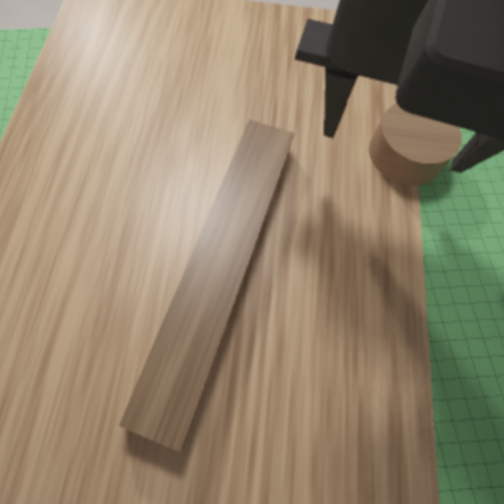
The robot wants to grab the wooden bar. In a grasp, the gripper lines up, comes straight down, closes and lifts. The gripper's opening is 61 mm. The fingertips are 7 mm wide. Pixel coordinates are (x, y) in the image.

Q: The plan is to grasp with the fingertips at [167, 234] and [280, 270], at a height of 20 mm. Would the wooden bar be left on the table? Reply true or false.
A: true
